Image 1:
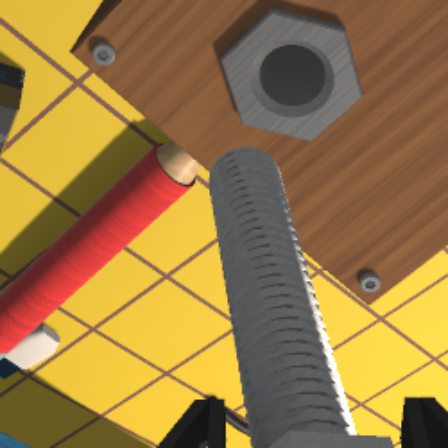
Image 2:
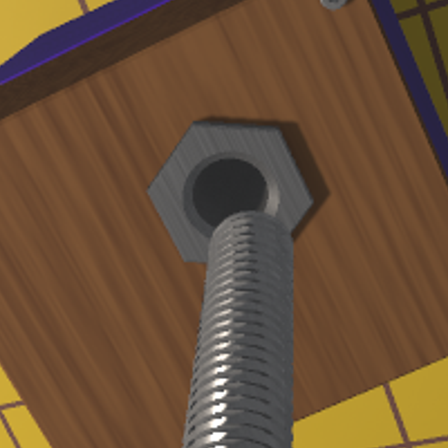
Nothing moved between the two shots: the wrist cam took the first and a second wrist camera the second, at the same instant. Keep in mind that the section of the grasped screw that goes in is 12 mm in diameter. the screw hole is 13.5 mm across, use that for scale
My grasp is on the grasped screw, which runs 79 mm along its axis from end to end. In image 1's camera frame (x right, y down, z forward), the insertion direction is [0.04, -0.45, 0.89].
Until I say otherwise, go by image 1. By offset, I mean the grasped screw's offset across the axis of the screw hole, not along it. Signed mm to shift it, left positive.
-6.3 mm
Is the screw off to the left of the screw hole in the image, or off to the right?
It's off to the left.
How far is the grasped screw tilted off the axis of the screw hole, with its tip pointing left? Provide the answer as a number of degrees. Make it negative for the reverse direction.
11.0
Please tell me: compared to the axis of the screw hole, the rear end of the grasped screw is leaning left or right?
right
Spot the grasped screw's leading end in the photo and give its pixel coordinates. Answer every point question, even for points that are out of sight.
(243, 177)
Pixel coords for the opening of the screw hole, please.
(292, 79)
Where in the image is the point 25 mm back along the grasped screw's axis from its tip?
(263, 264)
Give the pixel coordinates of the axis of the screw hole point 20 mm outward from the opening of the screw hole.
(287, 123)
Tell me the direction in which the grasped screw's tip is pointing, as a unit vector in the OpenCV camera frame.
[-0.15, -0.45, 0.88]
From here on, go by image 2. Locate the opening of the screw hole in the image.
(230, 197)
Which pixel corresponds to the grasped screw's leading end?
(252, 245)
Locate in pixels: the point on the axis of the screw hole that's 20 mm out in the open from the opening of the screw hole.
(233, 237)
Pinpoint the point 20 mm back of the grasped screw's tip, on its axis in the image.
(246, 328)
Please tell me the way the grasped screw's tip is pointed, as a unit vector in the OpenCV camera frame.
[0.06, -0.51, 0.86]
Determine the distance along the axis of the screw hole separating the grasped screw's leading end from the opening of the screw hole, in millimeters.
39.9
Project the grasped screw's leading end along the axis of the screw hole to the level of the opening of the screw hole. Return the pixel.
(243, 165)
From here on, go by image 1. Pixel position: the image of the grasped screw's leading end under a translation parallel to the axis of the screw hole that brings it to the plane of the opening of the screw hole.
(260, 78)
